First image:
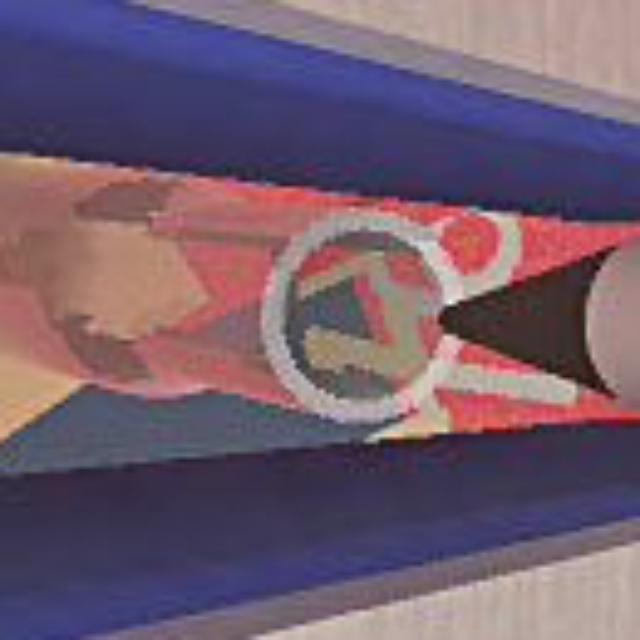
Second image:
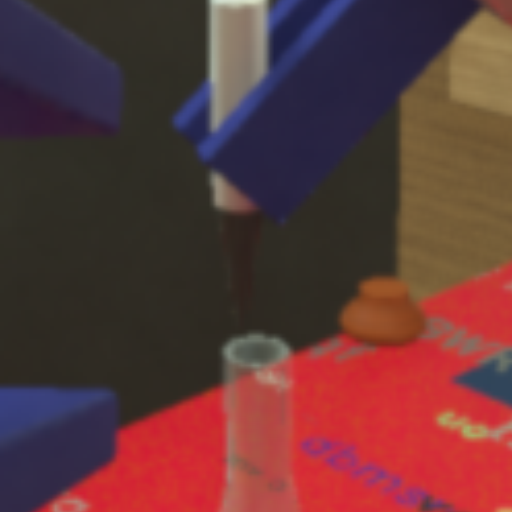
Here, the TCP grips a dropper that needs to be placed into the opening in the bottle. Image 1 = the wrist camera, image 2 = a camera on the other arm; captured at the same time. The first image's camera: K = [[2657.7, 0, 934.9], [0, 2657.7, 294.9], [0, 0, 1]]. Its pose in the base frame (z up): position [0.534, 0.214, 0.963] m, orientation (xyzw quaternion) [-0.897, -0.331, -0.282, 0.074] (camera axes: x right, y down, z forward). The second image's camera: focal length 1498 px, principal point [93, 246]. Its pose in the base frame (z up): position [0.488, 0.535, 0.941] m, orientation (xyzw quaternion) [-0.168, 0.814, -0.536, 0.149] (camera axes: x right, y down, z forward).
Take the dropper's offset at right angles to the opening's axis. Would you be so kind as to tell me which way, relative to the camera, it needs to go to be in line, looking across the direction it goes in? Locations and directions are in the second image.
Away from the camera
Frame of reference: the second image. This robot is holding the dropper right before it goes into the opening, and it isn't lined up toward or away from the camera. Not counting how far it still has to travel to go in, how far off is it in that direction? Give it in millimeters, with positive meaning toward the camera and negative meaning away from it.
+1.3 mm
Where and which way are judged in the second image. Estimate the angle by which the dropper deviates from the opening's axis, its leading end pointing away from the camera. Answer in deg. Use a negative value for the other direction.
+3
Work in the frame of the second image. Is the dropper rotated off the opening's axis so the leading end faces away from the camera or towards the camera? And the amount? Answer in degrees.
3° away
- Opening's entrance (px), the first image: [365, 315]
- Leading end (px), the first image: [453, 319]
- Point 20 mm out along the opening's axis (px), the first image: [485, 335]
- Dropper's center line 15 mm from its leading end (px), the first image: [550, 321]
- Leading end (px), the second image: [241, 326]
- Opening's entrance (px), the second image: [257, 351]
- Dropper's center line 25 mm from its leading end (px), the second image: [240, 225]
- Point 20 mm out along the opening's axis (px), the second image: [255, 270]
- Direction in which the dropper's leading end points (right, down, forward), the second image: [0.05, 0.90, 0.43]
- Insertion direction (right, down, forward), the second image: [0.06, 0.92, 0.38]
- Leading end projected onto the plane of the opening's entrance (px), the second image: [242, 354]
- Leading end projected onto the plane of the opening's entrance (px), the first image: [413, 313]
